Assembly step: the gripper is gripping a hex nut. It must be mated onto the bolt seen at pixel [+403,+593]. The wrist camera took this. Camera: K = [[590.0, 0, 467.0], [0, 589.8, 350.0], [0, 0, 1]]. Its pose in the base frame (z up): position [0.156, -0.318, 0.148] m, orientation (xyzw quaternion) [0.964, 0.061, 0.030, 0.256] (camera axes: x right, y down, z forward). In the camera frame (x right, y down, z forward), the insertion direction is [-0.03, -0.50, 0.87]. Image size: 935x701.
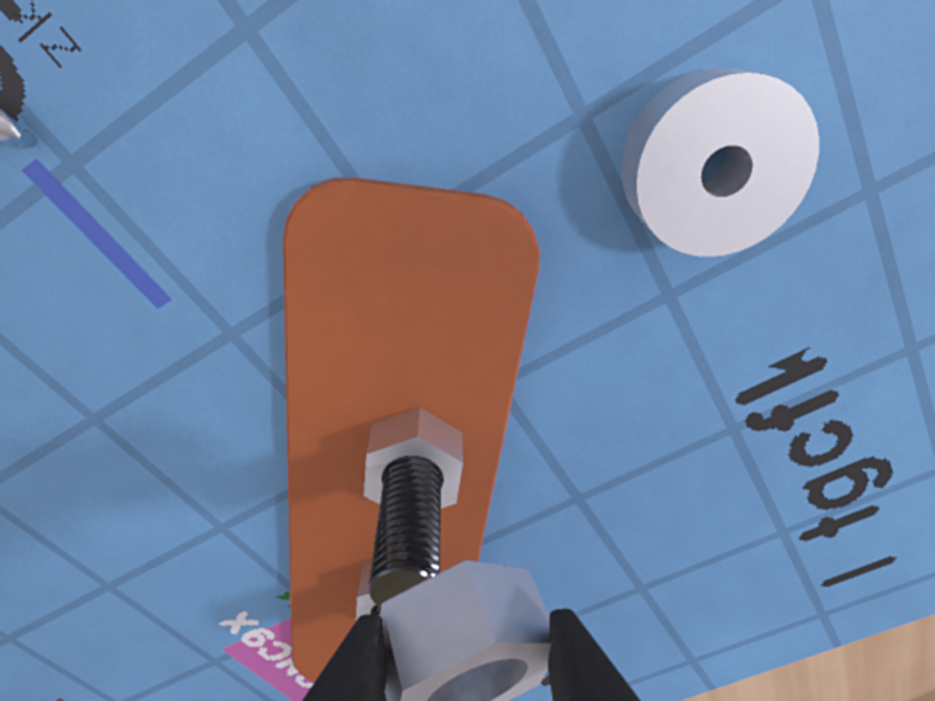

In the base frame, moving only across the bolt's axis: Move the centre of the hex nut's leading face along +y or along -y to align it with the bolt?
-y
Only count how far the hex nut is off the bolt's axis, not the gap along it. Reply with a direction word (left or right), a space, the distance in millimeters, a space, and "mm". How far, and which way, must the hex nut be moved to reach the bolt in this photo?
left 7 mm
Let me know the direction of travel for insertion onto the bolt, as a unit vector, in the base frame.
[0.00, 0.00, -1.00]
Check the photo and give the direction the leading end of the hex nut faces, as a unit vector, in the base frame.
[-0.32, 0.15, -0.93]
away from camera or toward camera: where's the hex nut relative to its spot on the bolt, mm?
toward camera, 16 mm
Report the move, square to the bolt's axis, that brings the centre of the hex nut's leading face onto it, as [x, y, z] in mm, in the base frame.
[-5.7, -16.9, 0.0]
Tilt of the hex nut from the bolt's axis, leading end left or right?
left
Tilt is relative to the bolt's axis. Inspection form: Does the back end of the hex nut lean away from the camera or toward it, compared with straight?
The back end leans 10° away from the camera.
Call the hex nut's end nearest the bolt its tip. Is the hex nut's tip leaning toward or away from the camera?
It's leaning toward the camera.
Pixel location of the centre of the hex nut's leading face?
(451, 606)
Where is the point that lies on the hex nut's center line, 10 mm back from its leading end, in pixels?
(477, 685)
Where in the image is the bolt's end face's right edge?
(438, 593)
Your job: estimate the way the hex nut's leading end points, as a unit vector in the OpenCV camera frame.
[-0.33, -0.63, 0.71]
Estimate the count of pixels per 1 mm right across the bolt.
6.1
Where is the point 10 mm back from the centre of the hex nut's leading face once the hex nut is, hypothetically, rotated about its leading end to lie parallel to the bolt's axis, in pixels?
(451, 682)
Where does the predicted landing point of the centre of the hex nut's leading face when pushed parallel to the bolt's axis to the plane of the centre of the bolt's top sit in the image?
(450, 521)
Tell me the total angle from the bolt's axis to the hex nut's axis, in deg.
21°
